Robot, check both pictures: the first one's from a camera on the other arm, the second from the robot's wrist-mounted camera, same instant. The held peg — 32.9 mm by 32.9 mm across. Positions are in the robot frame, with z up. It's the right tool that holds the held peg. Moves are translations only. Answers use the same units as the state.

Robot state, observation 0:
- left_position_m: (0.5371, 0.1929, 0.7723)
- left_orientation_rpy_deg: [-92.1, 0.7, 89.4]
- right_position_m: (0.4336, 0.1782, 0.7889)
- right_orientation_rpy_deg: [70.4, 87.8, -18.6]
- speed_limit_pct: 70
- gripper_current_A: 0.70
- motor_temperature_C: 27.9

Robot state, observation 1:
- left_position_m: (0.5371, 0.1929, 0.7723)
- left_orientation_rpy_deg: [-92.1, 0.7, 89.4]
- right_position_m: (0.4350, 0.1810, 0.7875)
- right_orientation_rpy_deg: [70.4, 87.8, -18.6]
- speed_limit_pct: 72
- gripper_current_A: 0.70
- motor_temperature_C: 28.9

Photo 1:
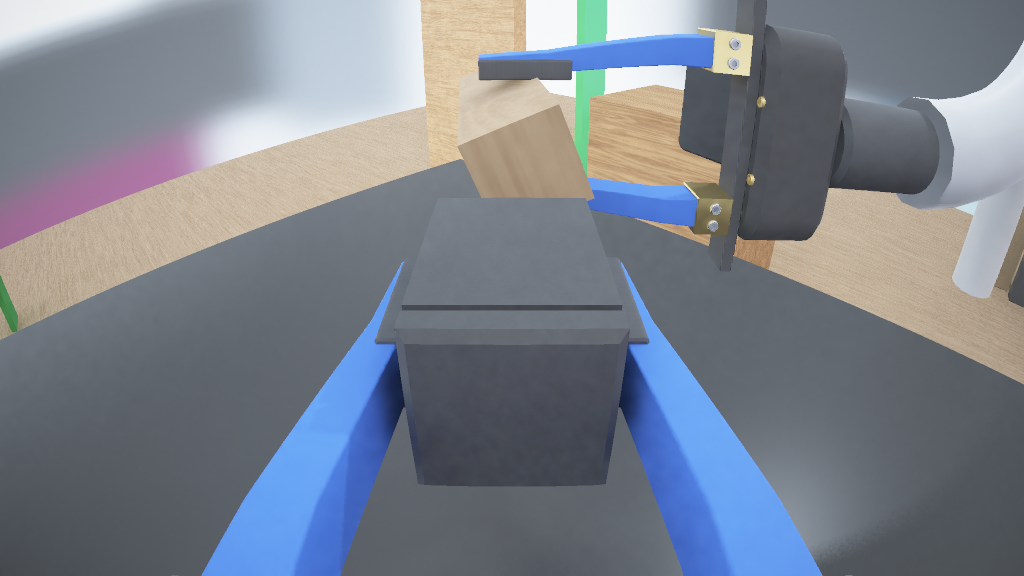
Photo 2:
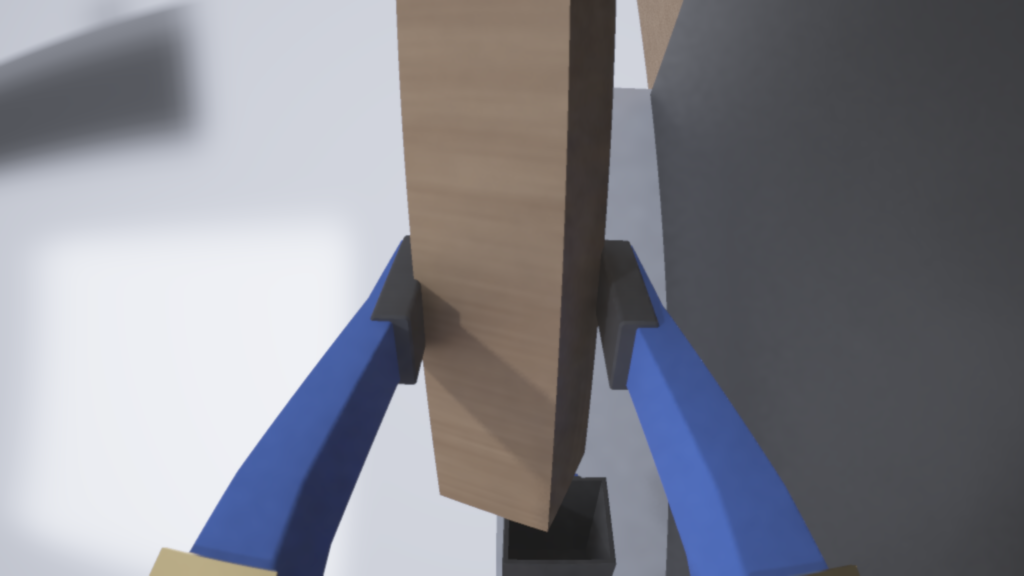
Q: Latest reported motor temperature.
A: 28.9 C
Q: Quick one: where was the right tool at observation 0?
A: (0.4336, 0.1782, 0.7889)
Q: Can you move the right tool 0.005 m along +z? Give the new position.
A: (0.4350, 0.1810, 0.7925)
